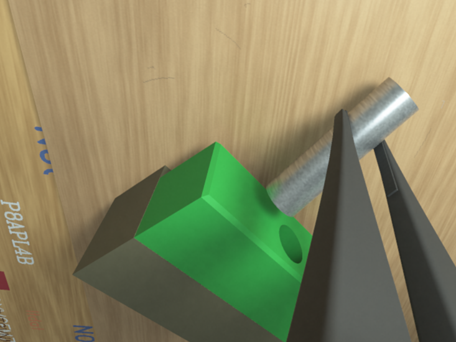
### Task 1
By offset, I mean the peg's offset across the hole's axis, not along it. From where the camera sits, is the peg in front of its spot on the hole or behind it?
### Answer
in front
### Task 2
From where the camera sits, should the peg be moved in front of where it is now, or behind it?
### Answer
behind
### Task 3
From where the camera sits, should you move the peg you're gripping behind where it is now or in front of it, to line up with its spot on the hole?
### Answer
Behind
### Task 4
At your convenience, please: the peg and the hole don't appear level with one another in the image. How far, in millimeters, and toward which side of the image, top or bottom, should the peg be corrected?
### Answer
Toward the bottom, 20 mm
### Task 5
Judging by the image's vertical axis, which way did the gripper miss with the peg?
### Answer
Up
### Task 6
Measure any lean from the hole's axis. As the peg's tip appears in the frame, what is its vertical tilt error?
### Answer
Tip tilted down
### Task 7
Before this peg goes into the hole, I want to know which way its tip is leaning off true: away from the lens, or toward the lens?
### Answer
Toward the lens
